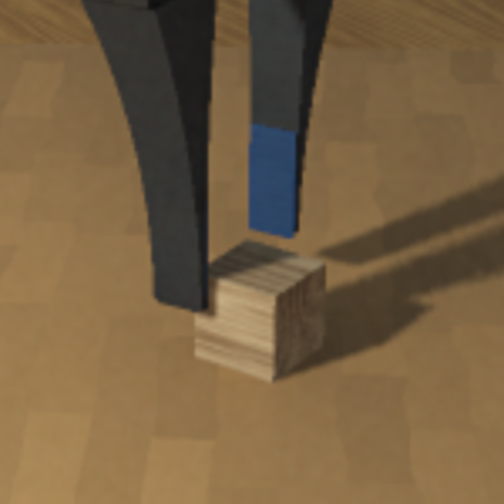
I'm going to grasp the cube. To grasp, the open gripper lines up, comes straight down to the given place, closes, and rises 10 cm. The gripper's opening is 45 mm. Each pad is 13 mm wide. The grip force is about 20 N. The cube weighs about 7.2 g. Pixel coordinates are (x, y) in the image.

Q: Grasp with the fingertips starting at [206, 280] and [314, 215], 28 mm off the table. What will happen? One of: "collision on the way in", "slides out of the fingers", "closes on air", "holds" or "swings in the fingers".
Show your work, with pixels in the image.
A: Way in: clear.
Between the pads: nothing. They close 5 mm short of it.
Answer: closes on air
